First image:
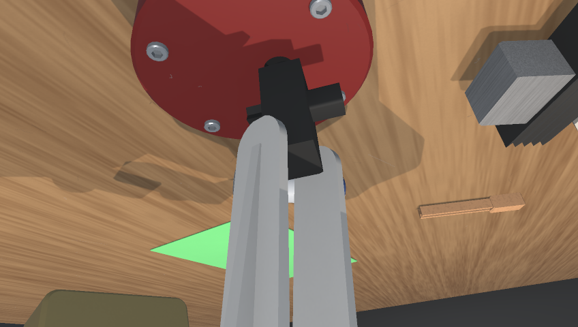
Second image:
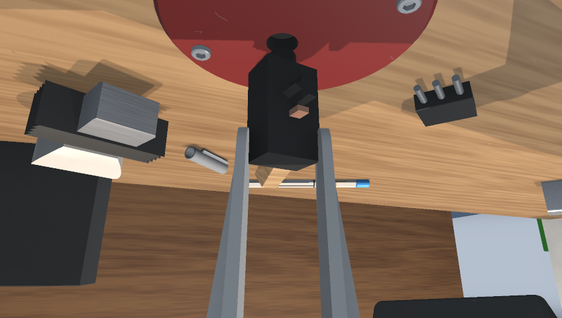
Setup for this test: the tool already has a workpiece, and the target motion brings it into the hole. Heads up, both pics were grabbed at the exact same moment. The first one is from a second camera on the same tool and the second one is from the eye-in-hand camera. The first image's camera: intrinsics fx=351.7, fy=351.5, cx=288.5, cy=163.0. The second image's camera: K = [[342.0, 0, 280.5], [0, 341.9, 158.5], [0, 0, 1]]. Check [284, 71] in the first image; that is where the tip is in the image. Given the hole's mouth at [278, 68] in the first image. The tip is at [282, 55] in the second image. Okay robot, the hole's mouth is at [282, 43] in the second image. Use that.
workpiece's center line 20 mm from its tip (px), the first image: [290, 118]
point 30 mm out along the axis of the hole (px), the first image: [287, 142]
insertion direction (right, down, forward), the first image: [-0.09, -0.86, 0.51]
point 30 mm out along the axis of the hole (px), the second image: [281, 132]
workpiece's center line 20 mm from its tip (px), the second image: [282, 113]
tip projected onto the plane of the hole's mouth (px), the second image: [282, 47]
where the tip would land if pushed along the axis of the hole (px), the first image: [283, 64]
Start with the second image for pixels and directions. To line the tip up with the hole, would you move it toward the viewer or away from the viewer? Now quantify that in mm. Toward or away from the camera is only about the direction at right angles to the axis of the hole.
2 mm toward
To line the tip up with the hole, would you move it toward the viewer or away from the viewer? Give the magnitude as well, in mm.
2 mm toward
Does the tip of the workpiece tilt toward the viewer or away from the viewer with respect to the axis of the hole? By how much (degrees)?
1 degree toward
